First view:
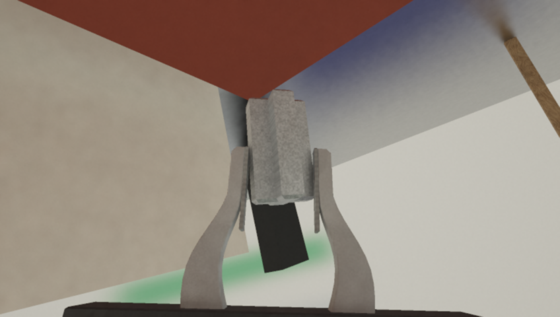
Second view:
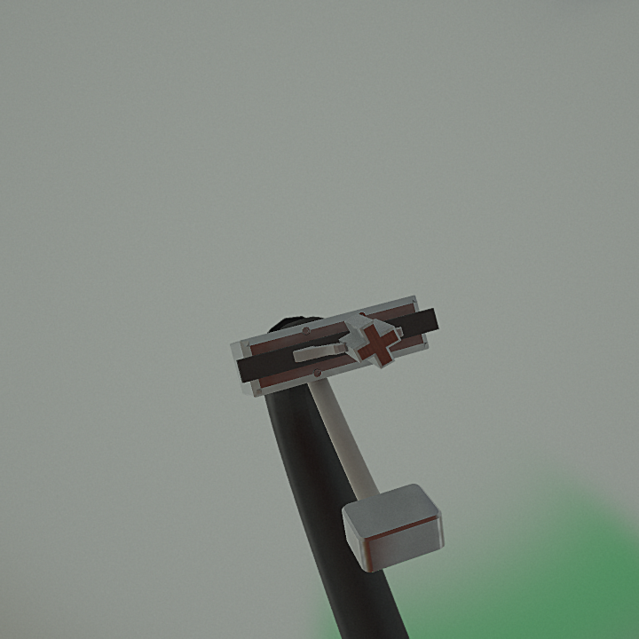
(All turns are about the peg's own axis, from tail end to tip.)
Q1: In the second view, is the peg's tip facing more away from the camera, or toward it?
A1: Toward

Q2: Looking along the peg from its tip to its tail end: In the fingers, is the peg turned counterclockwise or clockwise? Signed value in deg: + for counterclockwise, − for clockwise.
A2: 16
